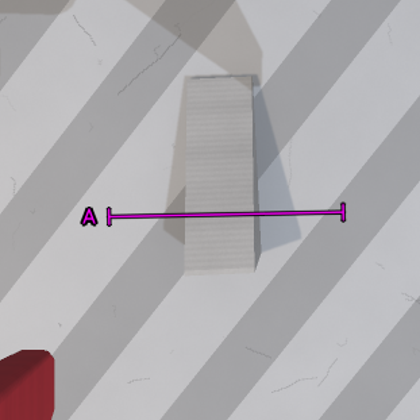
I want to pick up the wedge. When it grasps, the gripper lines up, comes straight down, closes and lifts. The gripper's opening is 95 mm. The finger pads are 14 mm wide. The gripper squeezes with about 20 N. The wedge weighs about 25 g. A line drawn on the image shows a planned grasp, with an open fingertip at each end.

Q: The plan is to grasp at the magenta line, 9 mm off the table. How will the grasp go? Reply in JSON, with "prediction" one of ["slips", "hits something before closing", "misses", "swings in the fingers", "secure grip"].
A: {"prediction": "secure grip"}
